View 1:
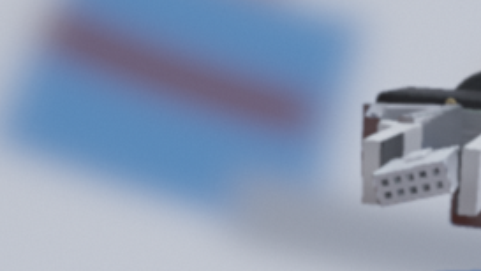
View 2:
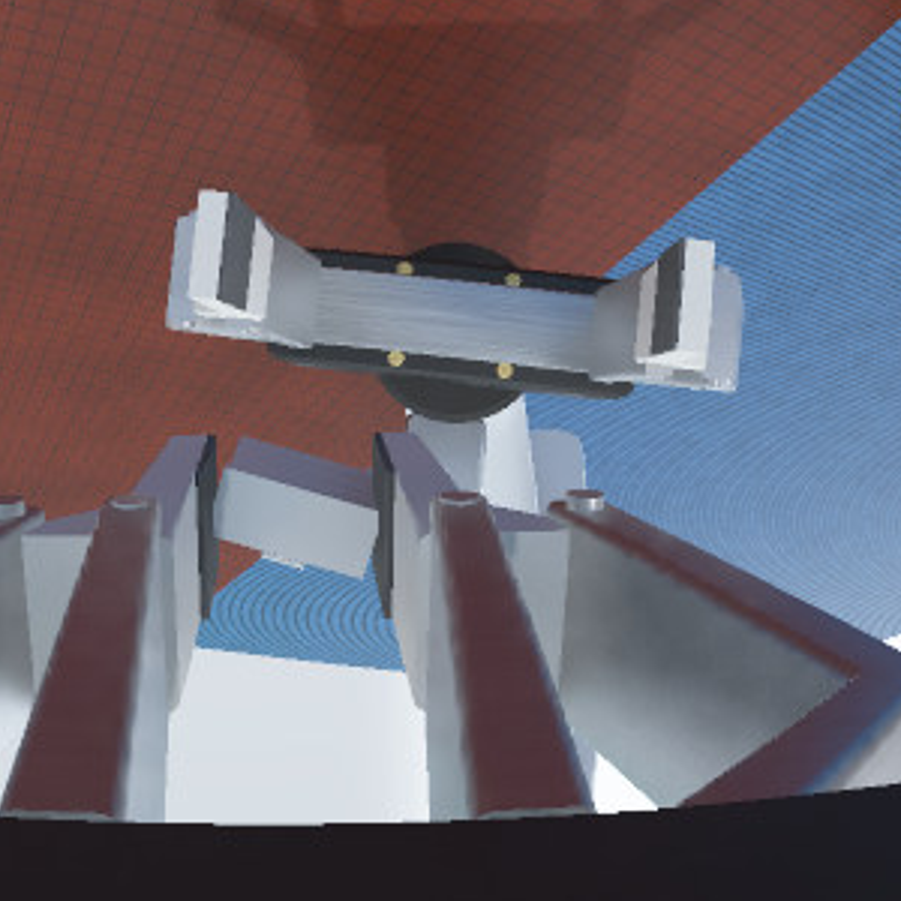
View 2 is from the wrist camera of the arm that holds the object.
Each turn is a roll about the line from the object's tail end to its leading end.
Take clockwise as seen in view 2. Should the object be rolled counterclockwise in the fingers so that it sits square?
yes

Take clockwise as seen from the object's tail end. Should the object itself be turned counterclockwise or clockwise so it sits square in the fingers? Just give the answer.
counterclockwise

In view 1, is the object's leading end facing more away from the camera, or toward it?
toward

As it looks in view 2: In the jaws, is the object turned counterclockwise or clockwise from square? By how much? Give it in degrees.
17° clockwise
